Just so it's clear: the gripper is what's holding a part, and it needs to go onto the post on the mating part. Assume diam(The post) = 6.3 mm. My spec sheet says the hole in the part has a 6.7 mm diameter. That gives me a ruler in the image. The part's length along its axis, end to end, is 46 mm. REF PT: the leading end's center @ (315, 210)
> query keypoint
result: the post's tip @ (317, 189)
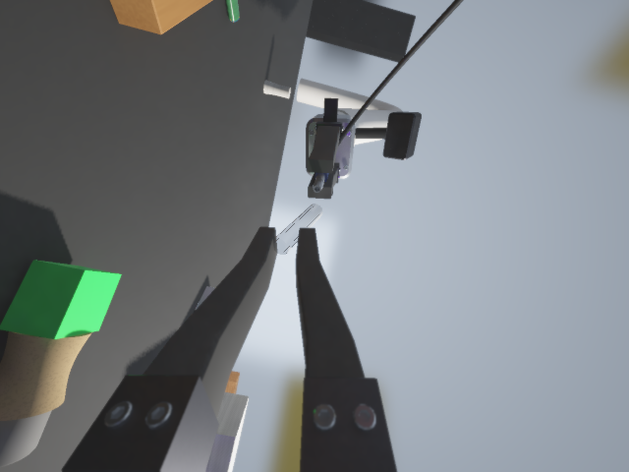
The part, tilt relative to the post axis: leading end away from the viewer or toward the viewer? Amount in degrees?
5 deg toward

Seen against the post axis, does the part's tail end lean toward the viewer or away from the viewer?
away
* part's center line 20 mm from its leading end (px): (302, 224)
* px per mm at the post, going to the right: 1.6
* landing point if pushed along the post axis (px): (316, 209)

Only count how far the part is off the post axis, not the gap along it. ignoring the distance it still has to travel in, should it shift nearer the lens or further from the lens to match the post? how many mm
nearer the lens, 14 mm

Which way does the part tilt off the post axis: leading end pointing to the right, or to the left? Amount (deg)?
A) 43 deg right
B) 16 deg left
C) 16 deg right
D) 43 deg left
C

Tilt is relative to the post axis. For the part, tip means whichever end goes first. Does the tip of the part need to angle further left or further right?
Further left
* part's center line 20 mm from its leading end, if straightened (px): (312, 225)
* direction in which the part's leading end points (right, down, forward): [0.40, -0.48, 0.78]
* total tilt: 17 deg
